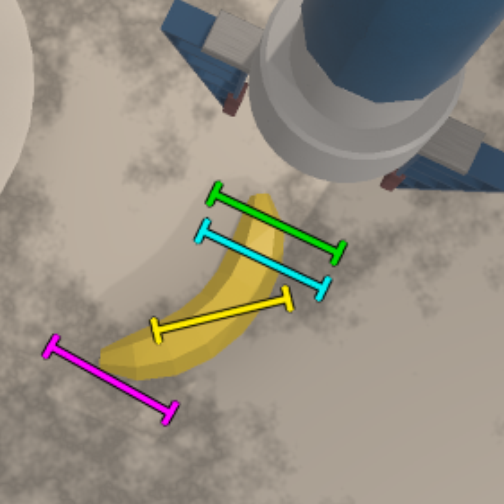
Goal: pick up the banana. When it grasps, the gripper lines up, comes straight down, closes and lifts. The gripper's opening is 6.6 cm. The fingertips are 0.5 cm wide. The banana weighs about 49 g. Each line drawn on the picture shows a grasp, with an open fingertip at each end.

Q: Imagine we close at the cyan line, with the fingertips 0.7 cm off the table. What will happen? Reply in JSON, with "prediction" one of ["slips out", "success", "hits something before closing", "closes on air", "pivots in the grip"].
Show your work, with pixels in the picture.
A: Open fingertips: (202, 230) and (323, 288)
Way in: clear.
The fingers overlap it by 1.7 cm from their tips.
Width at the pads: 2.7 cm
Once gripped, the pads press on it head-on.
Weight: about 49 g
Center of mass: (212, 304), 3.2 cm horizontally from the middle of where it's gripped
The pads can hold that.
Answer: {"prediction": "success"}
